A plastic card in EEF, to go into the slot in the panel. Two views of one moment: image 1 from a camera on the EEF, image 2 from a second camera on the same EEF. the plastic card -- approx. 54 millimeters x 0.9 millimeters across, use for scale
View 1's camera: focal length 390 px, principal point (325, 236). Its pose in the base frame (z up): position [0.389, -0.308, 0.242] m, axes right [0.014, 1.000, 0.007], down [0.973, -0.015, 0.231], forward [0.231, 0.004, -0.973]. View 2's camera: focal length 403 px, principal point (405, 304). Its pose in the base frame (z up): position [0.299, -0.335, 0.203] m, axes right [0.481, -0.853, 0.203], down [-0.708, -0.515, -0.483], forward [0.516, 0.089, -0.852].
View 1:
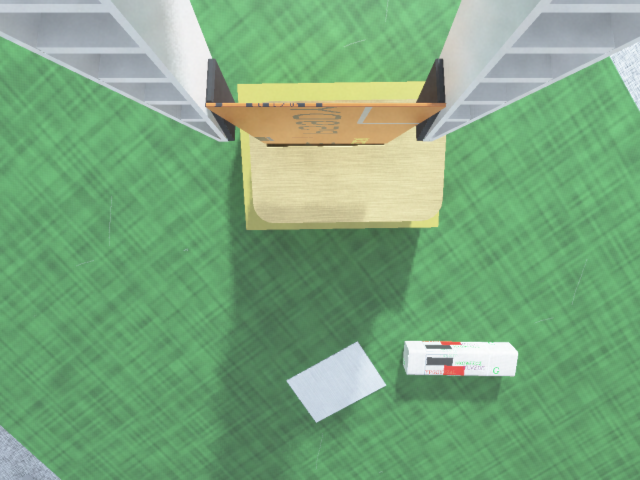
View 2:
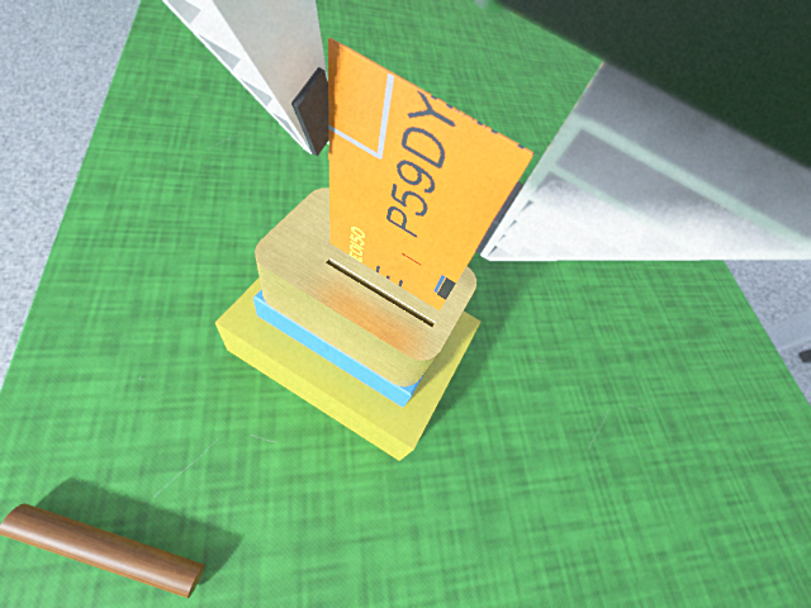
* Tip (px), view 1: (325, 142)
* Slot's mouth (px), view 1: (325, 143)
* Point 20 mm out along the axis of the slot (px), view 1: (325, 143)
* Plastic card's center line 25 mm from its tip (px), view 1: (325, 136)
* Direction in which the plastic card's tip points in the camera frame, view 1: [0.00, -0.14, 0.99]
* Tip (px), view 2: (384, 276)
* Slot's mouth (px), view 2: (379, 292)
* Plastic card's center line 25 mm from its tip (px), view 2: (392, 243)
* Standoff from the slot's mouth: 13.7 mm
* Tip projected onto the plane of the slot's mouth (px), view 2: (379, 292)
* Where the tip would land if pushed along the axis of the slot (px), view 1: (325, 142)
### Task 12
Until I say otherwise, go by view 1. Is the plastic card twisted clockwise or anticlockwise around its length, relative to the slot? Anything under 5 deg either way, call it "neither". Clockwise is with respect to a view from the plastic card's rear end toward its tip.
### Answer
neither
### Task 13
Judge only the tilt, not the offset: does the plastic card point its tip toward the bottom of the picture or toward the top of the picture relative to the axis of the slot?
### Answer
Down
